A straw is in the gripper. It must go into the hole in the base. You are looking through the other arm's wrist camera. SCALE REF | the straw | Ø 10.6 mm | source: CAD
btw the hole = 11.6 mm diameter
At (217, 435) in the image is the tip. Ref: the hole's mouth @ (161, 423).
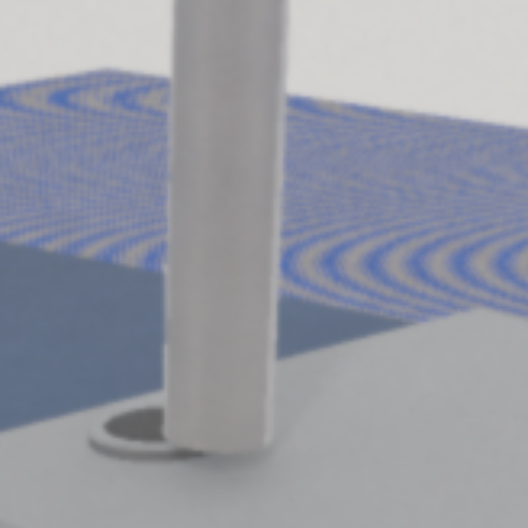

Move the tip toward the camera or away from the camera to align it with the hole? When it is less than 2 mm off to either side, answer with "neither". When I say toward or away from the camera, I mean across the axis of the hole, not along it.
Away

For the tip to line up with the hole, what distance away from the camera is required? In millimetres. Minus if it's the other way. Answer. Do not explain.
7.0
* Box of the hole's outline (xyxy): [103, 406, 219, 442]
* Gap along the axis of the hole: 0.7 mm
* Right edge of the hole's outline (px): (219, 421)

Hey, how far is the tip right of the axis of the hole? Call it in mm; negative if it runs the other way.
5.4

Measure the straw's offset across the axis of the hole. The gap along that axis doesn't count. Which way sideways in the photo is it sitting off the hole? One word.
right
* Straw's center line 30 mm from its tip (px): (227, 136)
